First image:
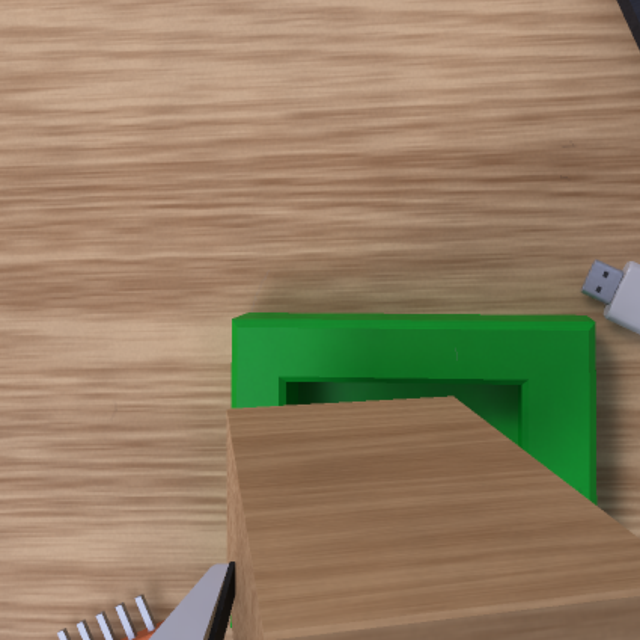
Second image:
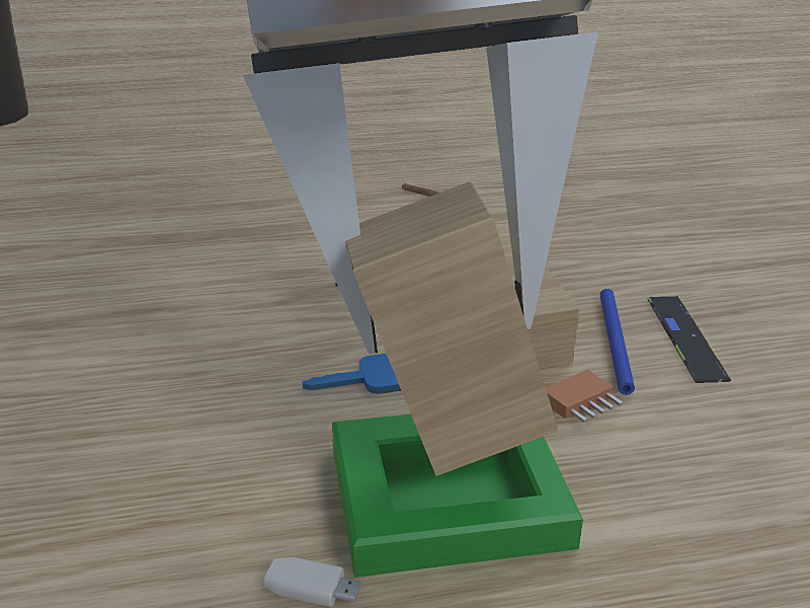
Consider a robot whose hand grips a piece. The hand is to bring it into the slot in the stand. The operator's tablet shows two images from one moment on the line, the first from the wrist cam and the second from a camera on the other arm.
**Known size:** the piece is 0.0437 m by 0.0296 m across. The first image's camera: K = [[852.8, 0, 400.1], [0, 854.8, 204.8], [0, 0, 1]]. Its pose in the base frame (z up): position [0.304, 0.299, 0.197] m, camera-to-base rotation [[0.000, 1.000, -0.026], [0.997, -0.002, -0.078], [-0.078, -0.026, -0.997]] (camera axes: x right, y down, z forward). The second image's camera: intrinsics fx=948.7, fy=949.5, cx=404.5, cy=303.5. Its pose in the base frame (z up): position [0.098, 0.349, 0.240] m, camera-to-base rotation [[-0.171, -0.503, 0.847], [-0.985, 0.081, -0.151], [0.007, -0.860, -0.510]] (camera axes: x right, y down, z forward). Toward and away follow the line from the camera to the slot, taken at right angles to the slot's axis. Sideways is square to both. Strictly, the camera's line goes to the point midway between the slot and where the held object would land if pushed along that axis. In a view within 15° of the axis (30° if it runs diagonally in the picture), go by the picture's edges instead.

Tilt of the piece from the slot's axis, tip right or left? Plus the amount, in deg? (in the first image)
18 degrees left
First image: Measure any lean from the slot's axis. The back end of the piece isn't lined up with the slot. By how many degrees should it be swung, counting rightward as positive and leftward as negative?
-18°
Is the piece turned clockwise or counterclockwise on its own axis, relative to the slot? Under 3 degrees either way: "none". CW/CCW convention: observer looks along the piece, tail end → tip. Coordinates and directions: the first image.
none
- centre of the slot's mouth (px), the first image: [402, 471]
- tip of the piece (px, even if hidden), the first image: [342, 479]
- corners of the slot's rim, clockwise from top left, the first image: [284, 382], [522, 386], [522, 562], [283, 554]
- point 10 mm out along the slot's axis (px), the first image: [398, 485]
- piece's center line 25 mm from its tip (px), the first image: [369, 528]
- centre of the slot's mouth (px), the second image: [455, 466]
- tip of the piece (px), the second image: [487, 428]
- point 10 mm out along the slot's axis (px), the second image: [456, 444]
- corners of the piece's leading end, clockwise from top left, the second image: [422, 426], [532, 384], [556, 431], [437, 475]
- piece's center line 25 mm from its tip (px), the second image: [467, 373]
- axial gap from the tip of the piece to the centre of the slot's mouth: 18.8 mm
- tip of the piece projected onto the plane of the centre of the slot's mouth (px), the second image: [484, 470]
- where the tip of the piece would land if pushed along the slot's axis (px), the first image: [355, 453]
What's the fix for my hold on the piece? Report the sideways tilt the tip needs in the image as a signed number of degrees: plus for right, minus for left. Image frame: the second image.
-18°
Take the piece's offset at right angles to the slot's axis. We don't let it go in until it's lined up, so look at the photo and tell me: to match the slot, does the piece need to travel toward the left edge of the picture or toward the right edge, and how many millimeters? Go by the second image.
Toward the left edge, 10.5 mm
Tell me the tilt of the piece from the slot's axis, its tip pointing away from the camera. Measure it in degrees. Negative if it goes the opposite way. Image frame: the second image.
+3
